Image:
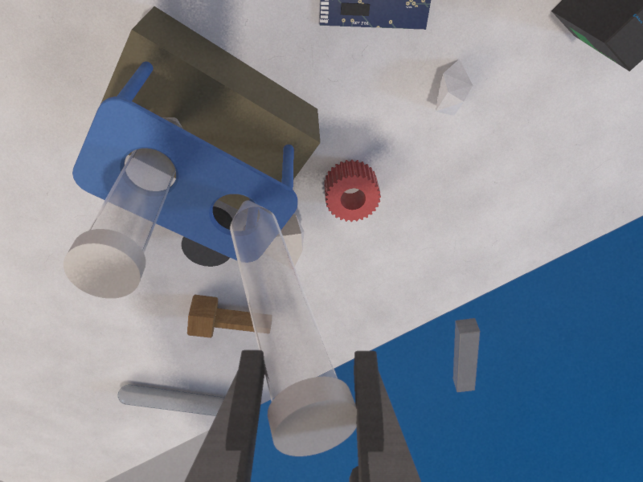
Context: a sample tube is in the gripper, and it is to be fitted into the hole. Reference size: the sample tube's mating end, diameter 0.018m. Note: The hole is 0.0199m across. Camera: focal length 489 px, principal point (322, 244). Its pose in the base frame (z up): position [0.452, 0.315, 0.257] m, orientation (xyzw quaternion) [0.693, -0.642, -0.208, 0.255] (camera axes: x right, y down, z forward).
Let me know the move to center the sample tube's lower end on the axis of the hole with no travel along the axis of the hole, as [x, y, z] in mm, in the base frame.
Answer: [-6.6, 4.9, 0.0]
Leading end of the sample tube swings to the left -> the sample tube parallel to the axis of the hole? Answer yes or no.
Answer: no
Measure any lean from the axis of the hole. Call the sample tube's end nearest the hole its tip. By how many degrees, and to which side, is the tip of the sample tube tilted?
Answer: 13° to the left
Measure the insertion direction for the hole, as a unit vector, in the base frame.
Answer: [0.00, 0.00, -1.00]
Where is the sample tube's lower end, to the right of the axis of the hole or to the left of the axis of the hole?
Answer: right
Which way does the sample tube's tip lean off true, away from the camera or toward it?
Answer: Away
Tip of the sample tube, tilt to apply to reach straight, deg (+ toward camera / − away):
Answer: 5°
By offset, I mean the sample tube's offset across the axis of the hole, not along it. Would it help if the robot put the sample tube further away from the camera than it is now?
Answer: Yes
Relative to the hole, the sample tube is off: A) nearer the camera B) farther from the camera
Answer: A
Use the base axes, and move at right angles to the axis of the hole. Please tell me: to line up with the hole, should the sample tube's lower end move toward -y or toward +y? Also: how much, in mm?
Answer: 5 mm +y
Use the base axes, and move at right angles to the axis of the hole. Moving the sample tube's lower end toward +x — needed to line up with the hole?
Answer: no
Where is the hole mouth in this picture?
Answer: (235, 215)
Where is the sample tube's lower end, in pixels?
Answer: (247, 205)
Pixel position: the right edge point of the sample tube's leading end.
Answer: (252, 205)
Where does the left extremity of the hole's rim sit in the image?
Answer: (211, 211)
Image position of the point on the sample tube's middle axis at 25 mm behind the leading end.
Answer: (258, 240)
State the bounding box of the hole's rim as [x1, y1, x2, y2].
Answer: [211, 195, 259, 234]
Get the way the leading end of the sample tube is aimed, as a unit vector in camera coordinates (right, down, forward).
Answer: [-0.28, -0.58, 0.77]
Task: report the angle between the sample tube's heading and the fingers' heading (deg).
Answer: 17
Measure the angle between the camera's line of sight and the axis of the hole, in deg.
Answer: 35
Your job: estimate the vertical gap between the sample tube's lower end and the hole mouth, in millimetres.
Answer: 2
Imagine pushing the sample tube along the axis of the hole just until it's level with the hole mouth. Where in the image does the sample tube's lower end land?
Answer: (247, 202)
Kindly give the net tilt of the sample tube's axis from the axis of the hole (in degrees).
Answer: 14
